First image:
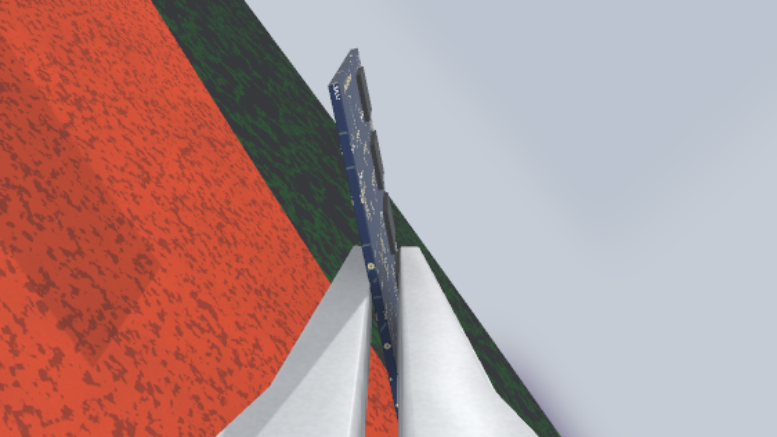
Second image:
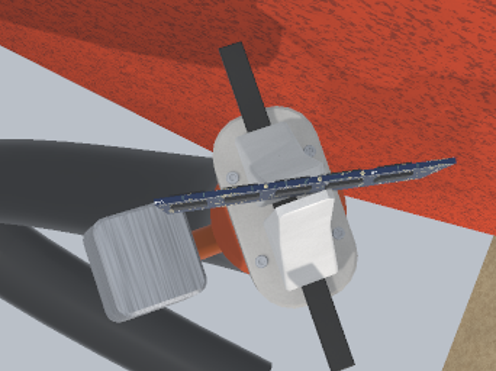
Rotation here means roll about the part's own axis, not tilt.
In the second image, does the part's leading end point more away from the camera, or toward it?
toward
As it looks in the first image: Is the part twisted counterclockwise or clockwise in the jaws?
counterclockwise
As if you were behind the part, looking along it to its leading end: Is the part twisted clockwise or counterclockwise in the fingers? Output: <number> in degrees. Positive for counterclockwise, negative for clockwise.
+11.6
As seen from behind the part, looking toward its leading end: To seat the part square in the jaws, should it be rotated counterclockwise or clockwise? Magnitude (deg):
clockwise, 11.6°
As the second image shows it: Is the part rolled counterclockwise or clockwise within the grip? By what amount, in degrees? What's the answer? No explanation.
clockwise, 11.6°
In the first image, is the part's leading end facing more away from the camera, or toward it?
away
